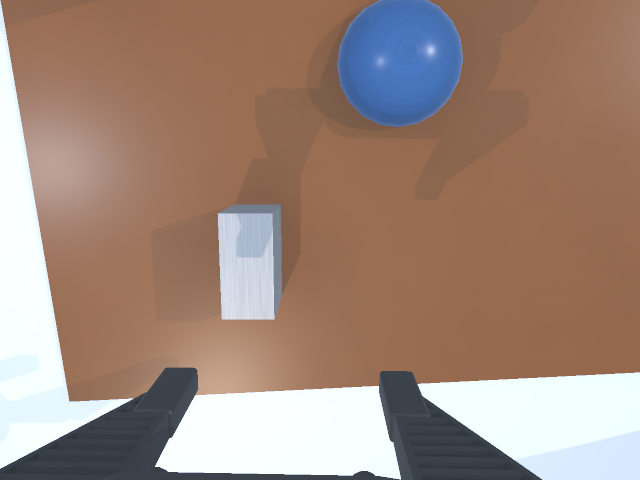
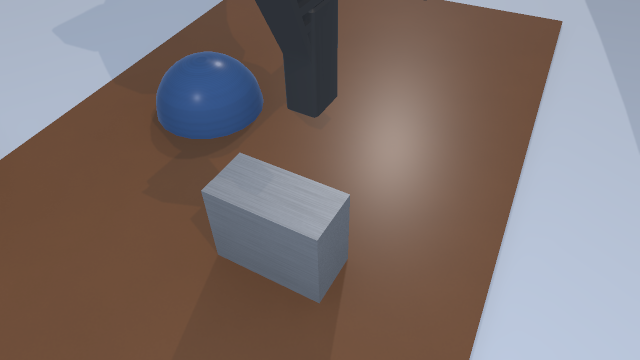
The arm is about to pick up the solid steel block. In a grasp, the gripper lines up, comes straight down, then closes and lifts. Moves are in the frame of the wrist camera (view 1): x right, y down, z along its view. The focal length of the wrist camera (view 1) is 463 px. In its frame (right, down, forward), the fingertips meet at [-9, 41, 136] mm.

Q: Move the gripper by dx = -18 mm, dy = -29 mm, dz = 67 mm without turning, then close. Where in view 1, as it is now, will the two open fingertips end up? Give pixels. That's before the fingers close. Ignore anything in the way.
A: [197, 266] and [318, 268]

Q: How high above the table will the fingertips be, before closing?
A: 11 mm

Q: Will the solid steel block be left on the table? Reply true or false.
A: false
